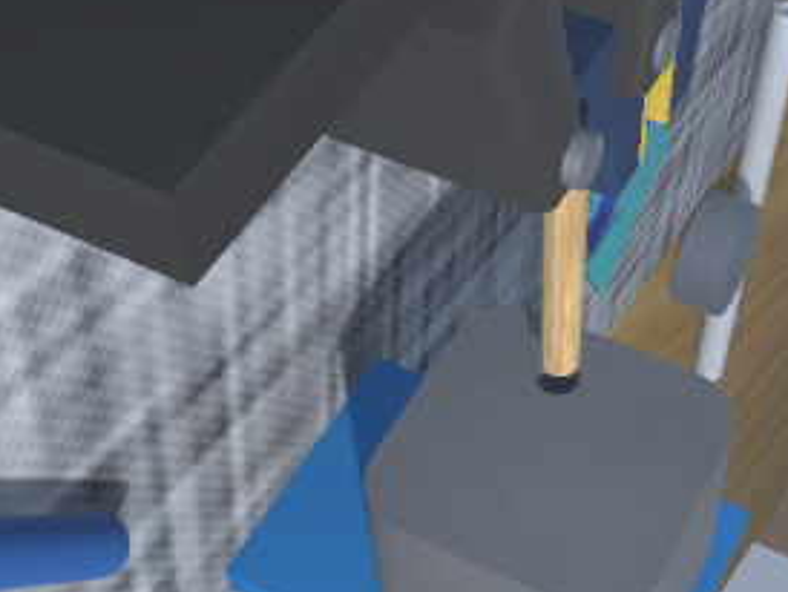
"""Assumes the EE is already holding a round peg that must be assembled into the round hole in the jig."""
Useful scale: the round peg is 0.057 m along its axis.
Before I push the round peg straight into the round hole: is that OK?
Yes. It's lined up and straight, so slide it straight in.
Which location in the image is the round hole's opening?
(558, 376)
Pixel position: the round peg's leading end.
(559, 360)
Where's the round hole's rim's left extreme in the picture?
(537, 375)
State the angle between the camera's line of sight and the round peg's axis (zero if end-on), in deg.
38
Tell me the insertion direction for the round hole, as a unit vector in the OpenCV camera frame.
[0.01, 0.63, 0.78]
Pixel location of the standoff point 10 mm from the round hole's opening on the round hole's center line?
(560, 324)
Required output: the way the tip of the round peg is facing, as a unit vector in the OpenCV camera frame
[0.01, 0.63, 0.78]
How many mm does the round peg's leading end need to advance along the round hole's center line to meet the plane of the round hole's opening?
3.2 mm
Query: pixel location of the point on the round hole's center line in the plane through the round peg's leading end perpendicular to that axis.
(558, 360)
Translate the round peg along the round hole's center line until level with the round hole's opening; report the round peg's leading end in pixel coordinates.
(558, 376)
